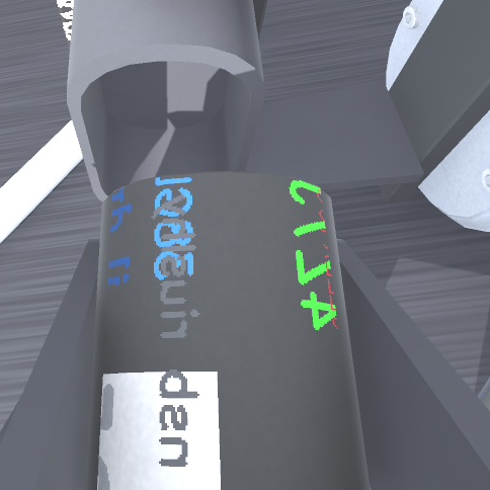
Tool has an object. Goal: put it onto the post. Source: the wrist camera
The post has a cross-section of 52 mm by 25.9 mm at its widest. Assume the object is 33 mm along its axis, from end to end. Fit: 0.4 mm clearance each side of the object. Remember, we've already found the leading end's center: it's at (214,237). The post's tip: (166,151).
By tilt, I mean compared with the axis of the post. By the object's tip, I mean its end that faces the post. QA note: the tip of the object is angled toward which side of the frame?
Right

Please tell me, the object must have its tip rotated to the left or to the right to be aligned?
To the left.
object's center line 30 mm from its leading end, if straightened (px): (230,454)
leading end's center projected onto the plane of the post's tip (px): (210,179)

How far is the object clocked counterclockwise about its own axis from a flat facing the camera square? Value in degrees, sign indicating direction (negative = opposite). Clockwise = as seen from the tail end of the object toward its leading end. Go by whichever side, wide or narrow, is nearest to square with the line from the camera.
-1

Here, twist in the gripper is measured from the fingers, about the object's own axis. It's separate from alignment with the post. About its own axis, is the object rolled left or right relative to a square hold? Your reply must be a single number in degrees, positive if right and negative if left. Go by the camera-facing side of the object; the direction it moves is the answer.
-4
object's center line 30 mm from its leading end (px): (222,453)

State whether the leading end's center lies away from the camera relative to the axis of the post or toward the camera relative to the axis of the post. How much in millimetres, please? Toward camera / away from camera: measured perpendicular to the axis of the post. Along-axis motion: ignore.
away, 10.8 mm

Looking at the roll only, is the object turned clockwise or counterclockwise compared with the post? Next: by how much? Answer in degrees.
counterclockwise, 4°

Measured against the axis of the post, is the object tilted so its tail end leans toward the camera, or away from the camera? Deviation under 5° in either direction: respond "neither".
neither

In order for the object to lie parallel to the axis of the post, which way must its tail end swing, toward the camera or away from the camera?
toward
